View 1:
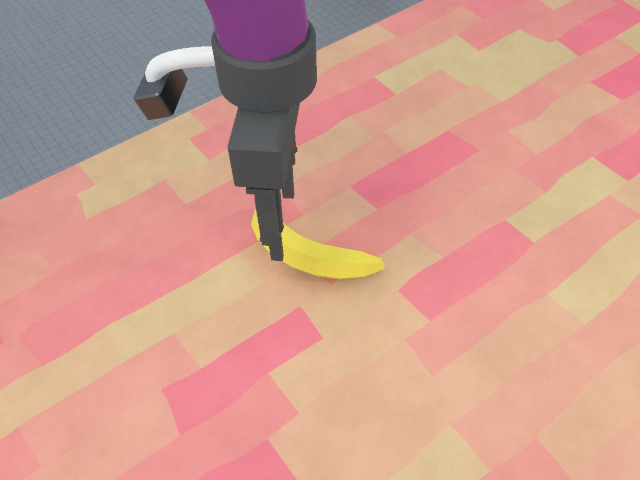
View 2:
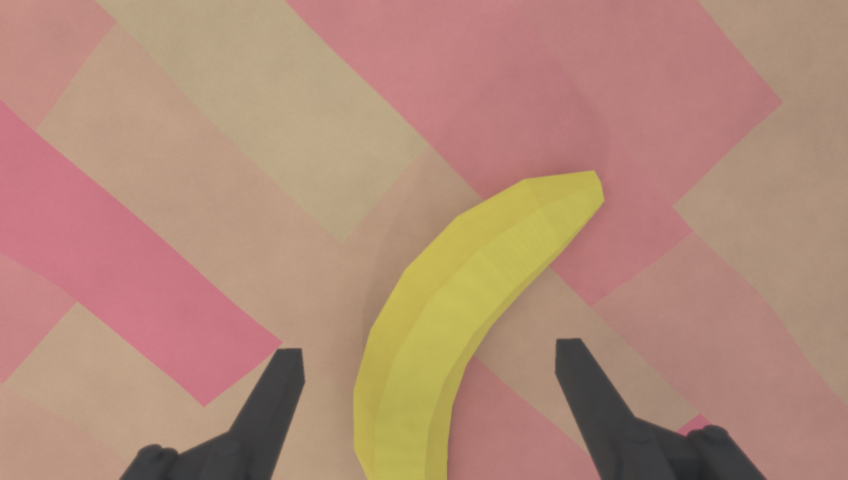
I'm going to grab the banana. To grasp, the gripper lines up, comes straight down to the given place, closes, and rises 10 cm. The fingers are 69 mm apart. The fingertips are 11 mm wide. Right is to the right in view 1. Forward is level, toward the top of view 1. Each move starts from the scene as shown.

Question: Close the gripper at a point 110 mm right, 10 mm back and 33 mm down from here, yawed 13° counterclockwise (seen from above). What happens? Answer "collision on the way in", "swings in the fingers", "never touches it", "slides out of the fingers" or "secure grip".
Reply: never touches it

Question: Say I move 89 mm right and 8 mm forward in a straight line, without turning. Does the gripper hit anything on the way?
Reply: No.

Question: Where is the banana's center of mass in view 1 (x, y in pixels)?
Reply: (305, 249)

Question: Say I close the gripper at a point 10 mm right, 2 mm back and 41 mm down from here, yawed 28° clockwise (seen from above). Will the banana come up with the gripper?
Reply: Yes
